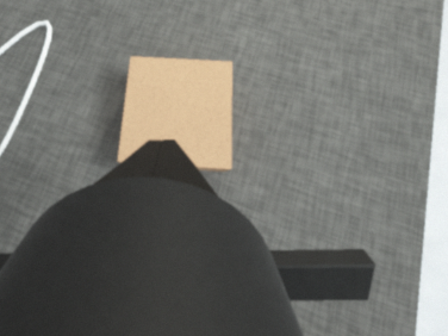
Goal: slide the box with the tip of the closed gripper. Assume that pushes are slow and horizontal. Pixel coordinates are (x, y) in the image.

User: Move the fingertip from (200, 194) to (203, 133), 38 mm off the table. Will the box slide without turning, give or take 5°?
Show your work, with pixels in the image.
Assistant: In the image, it goes mostly up.
The center of mass is at (178, 114). Projected to the push's height, it's at (177, 110).
The push's line passes right of the center of mass.
Pushing up, right of the center of mass, turns it counterclockwise.
Answer: No.
